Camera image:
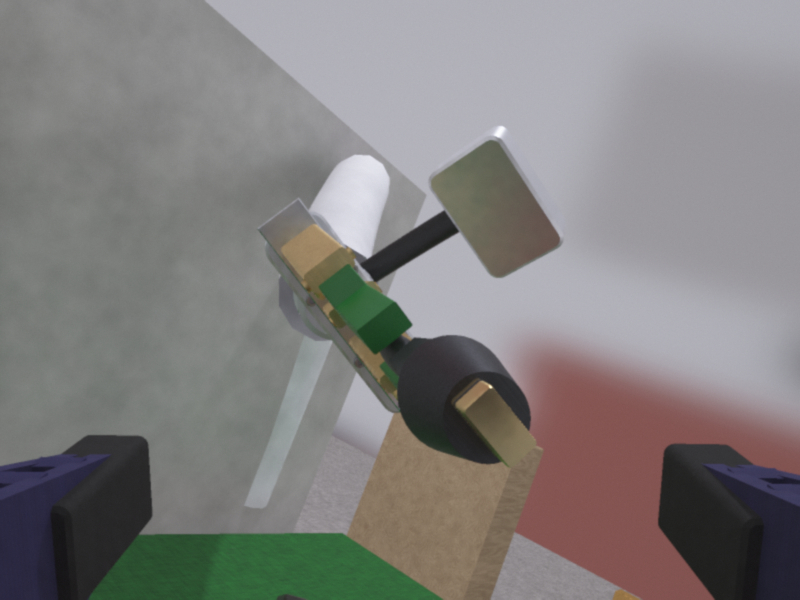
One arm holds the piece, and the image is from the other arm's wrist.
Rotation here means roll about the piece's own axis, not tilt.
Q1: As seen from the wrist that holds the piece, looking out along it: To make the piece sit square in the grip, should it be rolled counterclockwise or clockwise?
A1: counterclockwise
